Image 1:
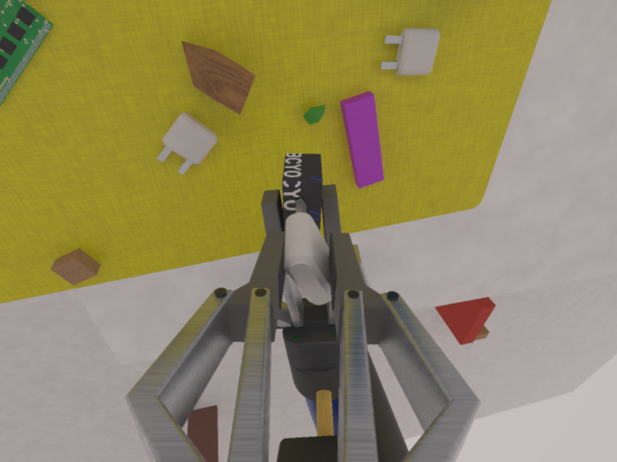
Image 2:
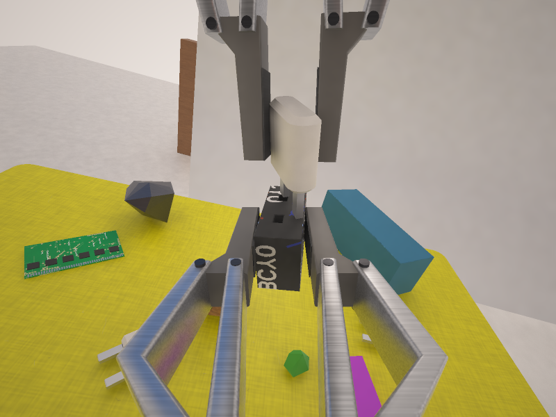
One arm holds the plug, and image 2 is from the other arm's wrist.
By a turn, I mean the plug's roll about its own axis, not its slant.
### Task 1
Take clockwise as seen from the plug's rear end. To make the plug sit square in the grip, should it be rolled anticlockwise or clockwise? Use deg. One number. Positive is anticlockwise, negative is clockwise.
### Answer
-24
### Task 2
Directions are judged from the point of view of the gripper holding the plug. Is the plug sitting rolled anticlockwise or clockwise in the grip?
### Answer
anticlockwise
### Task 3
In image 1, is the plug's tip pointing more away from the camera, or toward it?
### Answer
away
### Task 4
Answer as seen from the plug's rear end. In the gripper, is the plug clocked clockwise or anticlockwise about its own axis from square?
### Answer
anticlockwise
